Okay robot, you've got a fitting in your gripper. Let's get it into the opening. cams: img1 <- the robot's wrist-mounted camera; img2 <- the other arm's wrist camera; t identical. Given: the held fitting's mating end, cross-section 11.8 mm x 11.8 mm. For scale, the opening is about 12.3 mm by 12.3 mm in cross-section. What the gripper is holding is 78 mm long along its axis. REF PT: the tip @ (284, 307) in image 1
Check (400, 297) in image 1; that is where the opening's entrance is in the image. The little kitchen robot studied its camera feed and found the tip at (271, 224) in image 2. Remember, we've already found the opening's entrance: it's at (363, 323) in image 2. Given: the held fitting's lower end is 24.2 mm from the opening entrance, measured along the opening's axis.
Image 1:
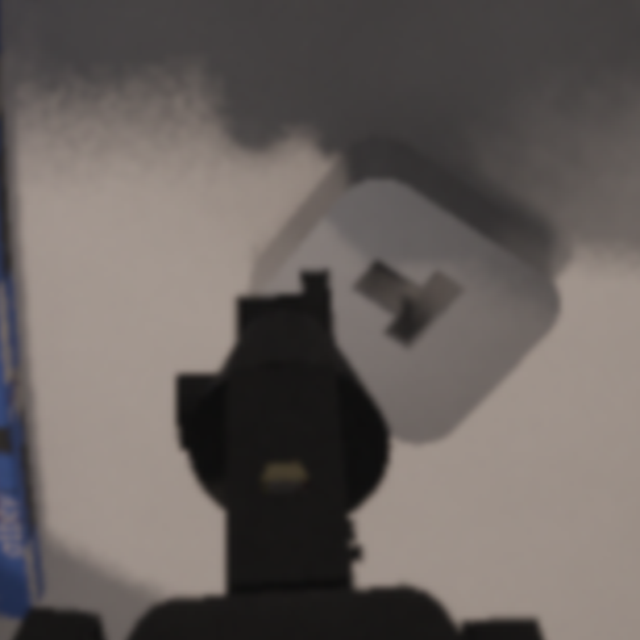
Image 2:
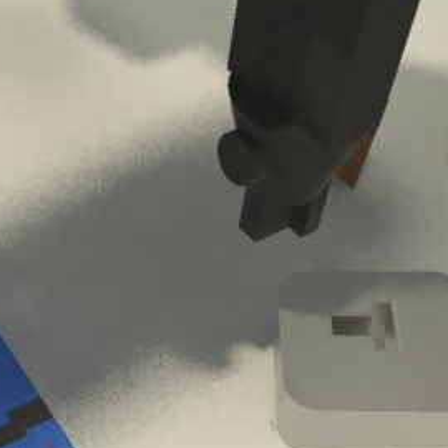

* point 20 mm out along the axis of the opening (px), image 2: (380, 248)
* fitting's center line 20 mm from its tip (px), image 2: (293, 131)
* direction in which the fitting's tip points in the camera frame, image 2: [-0.06, 0.61, 0.79]
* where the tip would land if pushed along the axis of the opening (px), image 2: (262, 316)
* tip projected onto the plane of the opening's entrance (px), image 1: (295, 216)
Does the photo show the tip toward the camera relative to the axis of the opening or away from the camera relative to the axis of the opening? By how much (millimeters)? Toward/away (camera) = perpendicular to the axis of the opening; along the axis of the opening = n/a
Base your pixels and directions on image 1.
toward, 13 mm
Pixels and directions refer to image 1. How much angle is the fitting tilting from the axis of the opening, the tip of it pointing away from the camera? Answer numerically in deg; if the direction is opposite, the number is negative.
-4
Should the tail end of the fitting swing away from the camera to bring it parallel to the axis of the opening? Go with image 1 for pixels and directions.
no
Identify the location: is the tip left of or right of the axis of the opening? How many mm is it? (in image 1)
left, 16 mm
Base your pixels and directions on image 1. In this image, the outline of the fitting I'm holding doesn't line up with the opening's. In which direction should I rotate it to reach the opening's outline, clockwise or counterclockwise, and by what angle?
Clockwise, 38°.
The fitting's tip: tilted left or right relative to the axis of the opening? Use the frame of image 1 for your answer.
left
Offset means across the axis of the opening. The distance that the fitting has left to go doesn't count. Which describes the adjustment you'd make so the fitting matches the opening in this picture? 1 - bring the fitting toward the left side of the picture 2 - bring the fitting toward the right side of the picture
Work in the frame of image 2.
2
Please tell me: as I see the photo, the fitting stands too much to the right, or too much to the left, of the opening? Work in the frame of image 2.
Too much to the left
